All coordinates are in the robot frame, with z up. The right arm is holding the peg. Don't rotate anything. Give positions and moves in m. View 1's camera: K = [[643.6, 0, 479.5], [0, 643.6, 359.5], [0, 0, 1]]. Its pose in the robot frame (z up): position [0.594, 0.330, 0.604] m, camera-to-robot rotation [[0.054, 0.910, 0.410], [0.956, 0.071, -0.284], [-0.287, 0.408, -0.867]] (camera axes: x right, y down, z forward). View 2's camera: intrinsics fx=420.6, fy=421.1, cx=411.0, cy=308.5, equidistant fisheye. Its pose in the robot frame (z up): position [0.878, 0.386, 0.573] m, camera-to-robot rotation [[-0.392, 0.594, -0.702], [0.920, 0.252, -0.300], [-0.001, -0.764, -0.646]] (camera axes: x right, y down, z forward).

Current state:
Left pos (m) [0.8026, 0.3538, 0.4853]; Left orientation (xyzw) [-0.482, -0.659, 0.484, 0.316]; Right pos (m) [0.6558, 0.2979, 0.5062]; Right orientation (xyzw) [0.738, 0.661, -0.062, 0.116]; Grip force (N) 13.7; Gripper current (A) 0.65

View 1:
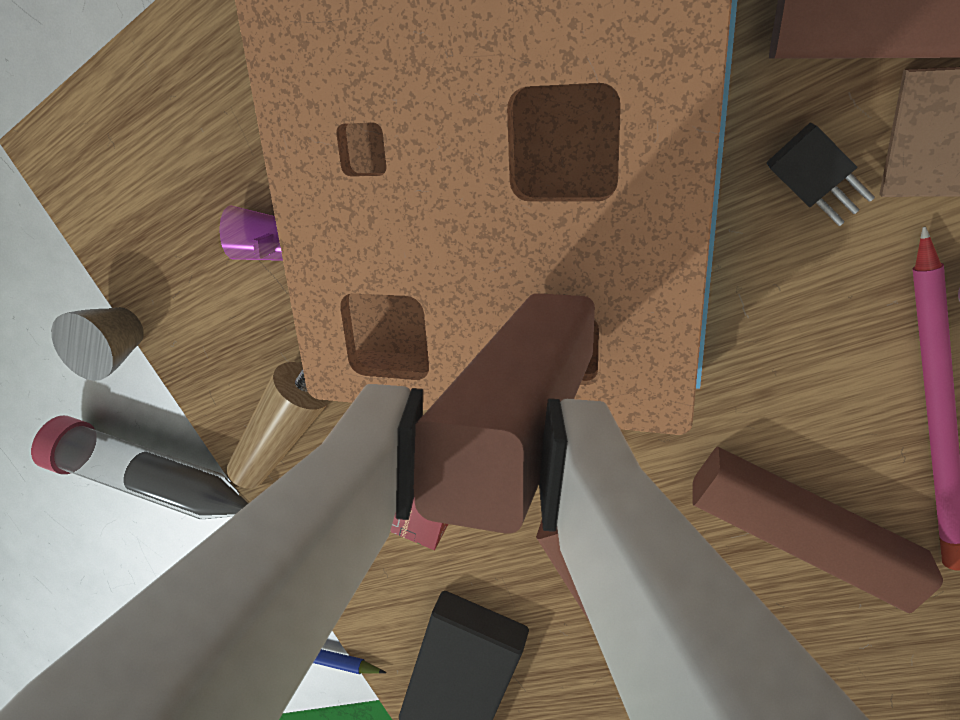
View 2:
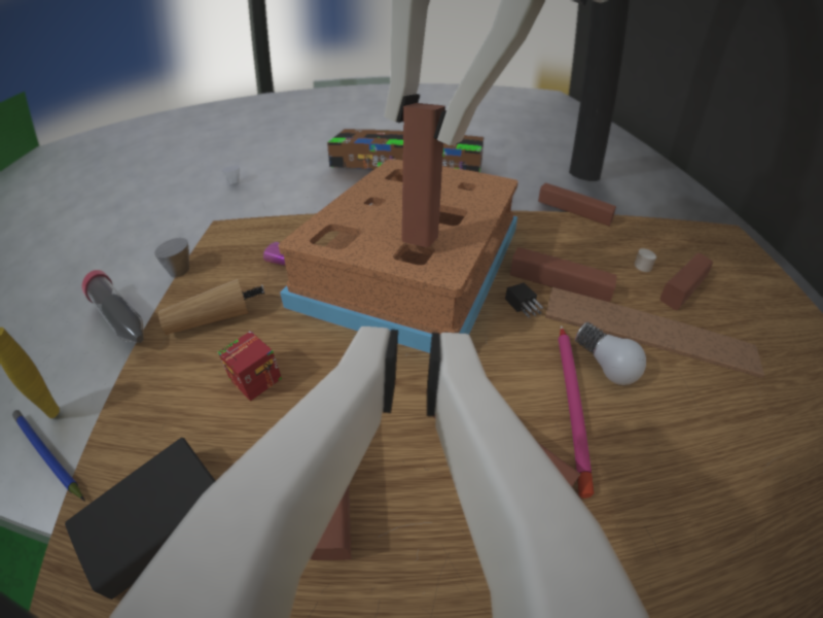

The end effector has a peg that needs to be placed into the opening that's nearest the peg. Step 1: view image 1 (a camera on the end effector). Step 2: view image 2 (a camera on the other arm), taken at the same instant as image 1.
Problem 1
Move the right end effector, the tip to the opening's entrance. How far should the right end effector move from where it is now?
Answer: [0.0093, -0.0001, -0.0060]
